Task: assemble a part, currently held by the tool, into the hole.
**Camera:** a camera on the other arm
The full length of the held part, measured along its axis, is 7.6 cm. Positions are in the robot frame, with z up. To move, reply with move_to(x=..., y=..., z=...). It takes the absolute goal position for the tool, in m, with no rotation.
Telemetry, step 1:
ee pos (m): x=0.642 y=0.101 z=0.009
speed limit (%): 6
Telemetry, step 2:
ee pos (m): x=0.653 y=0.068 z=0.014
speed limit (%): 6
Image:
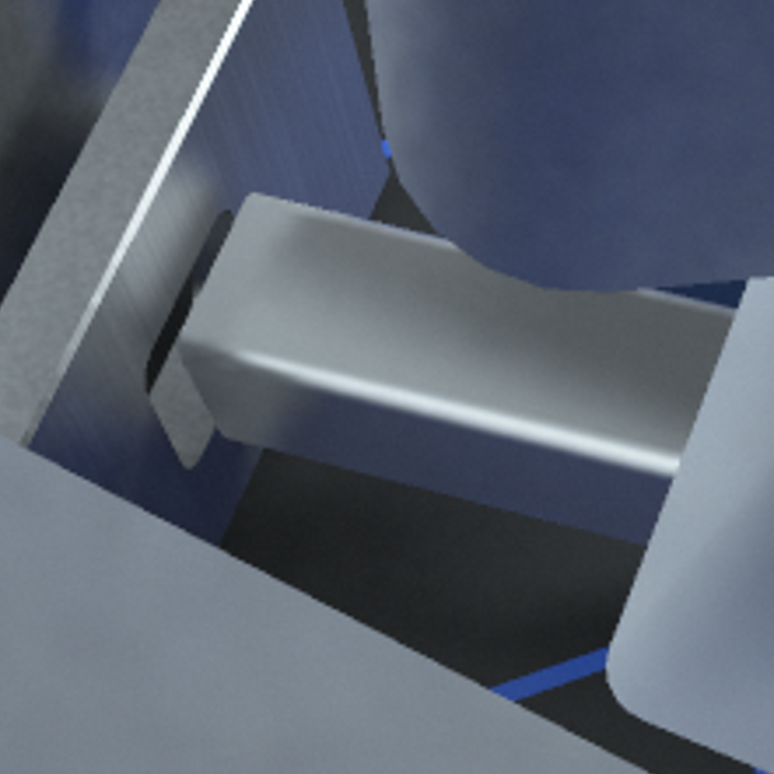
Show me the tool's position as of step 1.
x=0.642 y=0.101 z=0.009

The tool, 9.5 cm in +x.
move_to(x=0.748, y=0.068, z=0.014)
